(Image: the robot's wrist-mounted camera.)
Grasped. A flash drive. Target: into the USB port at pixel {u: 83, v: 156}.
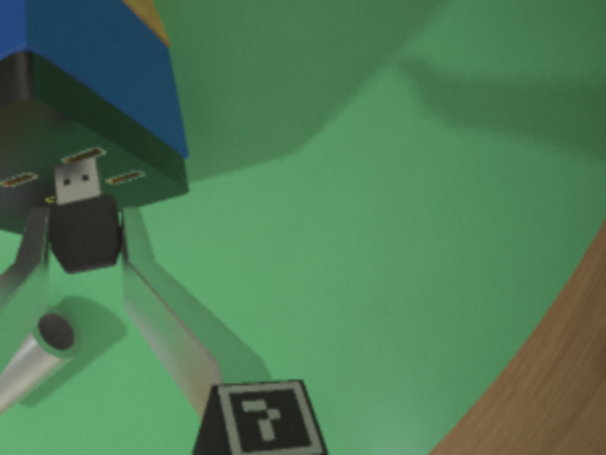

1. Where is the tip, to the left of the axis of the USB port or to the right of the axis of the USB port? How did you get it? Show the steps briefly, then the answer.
Tip at (75, 164), USB port at (83, 156)
Gap along the axis ≈ 7.1 mm
Pushed straight in, it lands at (73, 141)
Its miss has a component of 8.6 px to the left
Scale that way ≈ 3.38 px/mm
Offset = 8.6 / 3.38 = 2.5 mm
=> left

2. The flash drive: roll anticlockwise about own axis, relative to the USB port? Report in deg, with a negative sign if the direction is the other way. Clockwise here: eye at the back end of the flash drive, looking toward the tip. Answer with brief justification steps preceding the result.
Across its tip, its midline runs from (55, 169) to (96, 159)
Matched to the USB port, that would run from (58, 171) to (93, 157)
So it's rolled about 19° clockwise
=> -19

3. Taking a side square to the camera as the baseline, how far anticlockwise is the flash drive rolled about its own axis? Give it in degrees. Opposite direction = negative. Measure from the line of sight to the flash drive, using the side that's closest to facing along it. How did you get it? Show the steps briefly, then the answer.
Across its tip, its midline runs from (55, 169) to (96, 159)
Square to the camera, that would run from (54, 167) to (96, 161)
So it's rolled about 13° anticlockwise
=> 13

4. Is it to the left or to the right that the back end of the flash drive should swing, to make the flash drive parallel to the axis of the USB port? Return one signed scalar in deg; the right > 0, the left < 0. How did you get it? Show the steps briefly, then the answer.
Tip at (75, 164)
30 mm back along its center line: (90, 267)
If it were straight, that would be at (85, 268)
The difference has a component of 4.9 px to the right
At about 3.78 px/mm, that's 4.9 / 3.78 = 1.3 mm
Its back end leans asin(1.3 / 30) = 2° that way, so its tip points to the left
=> -2

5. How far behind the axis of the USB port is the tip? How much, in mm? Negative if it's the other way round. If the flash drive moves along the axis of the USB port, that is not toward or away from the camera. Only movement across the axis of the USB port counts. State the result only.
-11.1

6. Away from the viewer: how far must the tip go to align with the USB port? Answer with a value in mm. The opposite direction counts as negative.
11.1

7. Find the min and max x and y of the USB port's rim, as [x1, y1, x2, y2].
[62, 147, 104, 164]

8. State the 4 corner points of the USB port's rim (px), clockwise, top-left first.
(62, 159), (96, 147), (104, 152), (71, 164)

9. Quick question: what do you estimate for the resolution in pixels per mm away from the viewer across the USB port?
1.3

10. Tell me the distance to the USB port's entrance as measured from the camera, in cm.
15.8 cm

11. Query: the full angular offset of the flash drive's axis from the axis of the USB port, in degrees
3°
